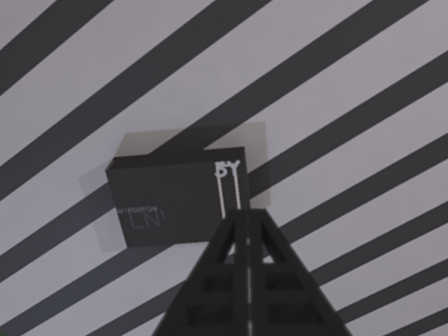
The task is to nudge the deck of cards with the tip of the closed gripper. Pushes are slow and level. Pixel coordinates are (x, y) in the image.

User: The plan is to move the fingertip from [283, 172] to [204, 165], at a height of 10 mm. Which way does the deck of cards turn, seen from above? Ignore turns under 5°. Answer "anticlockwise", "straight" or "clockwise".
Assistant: anticlockwise
